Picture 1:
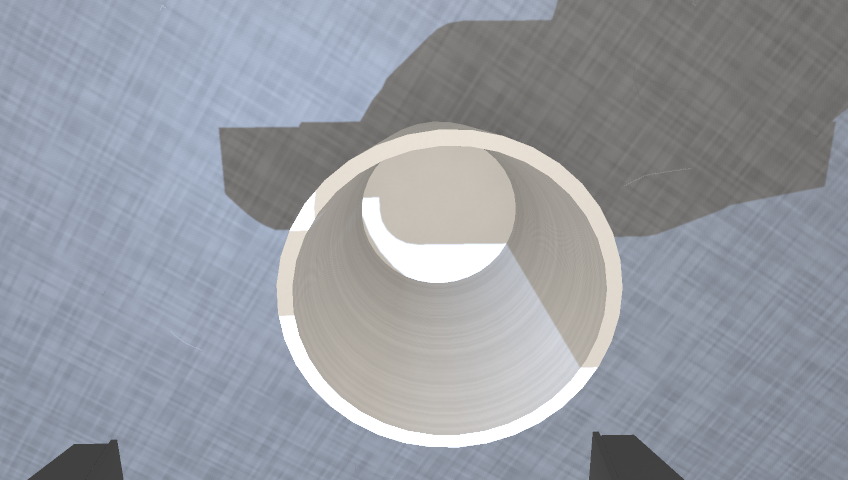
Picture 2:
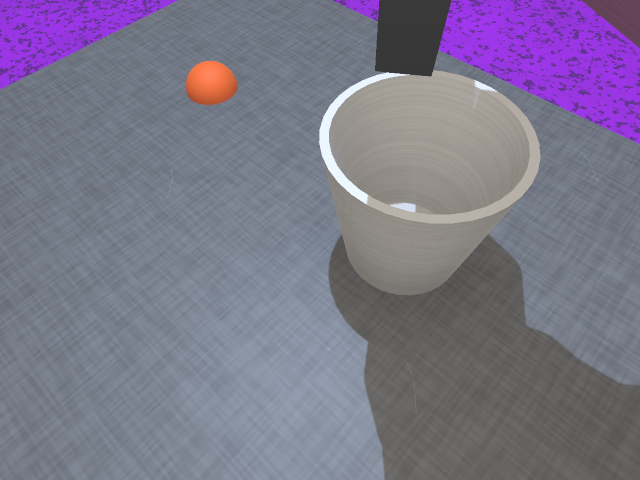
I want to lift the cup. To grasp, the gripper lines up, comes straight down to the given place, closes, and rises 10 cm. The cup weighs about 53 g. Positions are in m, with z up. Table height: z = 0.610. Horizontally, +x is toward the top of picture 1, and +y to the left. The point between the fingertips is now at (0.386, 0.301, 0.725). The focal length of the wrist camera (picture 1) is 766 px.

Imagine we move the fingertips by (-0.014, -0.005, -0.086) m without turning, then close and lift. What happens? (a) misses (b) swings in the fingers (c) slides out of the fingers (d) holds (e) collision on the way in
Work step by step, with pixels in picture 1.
Open fingertips: (252, 329) and (536, 324)
Their height above the table: 0.029 m
Way in: a finger hits the cup at (565, 403).
Answer: e

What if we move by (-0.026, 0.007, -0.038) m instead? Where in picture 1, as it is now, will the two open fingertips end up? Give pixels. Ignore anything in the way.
(162, 468) and (513, 461)

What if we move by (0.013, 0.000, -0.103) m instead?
(239, 222) and (515, 219)
